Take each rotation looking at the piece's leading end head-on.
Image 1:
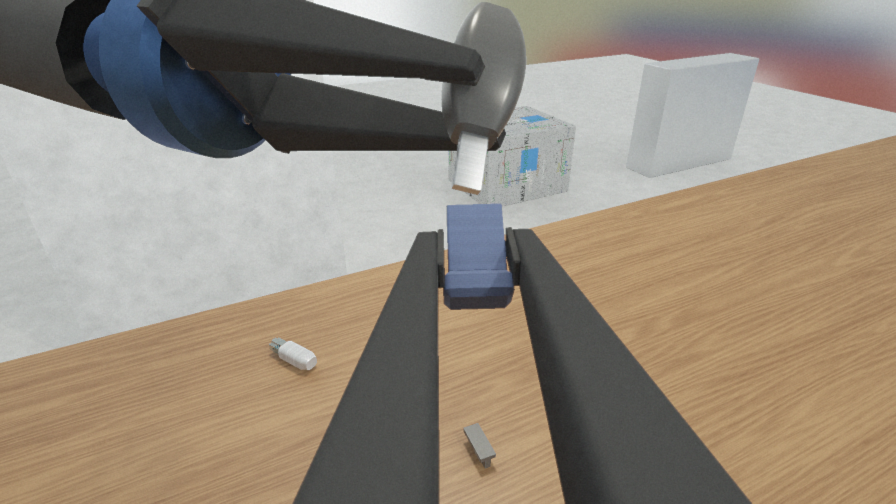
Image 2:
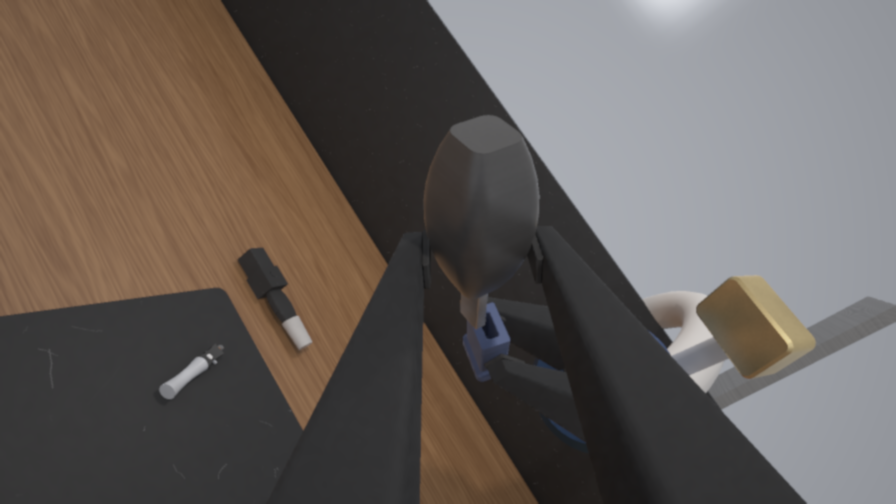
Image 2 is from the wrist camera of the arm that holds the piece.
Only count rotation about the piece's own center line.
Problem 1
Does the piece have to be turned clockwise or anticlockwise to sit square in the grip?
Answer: Anticlockwise

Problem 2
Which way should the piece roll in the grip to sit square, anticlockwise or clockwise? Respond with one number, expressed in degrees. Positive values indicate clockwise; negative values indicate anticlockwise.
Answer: -31
